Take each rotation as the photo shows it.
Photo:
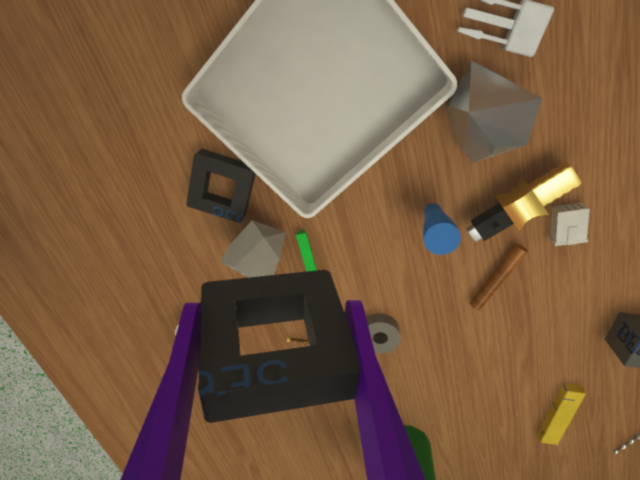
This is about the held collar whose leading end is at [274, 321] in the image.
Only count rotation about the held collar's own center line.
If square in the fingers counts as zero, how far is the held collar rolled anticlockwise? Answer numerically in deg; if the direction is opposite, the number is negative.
7
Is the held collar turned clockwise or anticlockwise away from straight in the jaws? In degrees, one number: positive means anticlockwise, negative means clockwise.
7
